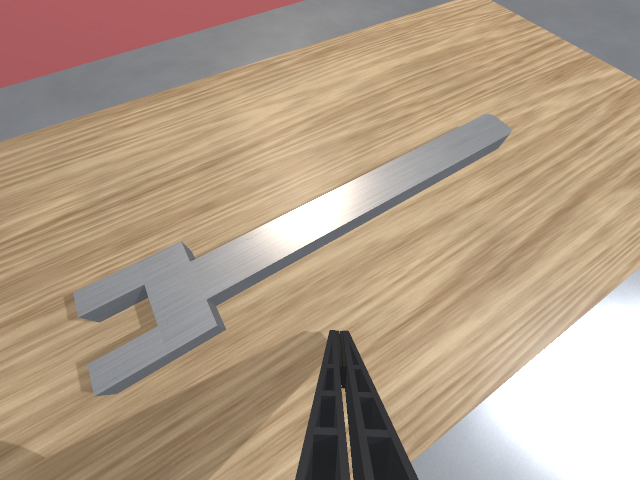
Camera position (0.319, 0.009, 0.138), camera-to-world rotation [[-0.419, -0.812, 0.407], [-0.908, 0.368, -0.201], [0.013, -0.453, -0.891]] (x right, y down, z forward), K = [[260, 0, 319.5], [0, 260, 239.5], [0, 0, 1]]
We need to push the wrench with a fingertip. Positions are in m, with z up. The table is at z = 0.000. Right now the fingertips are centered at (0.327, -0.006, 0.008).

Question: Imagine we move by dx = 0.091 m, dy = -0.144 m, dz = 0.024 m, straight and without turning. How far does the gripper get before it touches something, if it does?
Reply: All the way
